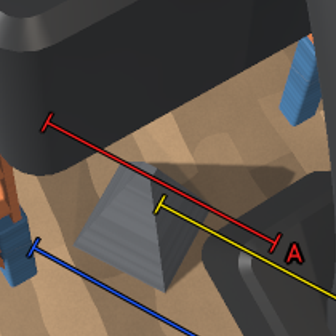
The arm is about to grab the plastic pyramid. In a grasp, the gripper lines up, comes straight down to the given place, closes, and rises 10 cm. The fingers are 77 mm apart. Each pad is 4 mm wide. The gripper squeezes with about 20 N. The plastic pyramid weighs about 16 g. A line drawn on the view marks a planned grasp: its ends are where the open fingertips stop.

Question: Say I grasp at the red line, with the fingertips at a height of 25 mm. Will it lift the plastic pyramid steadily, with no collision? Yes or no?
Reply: Yes
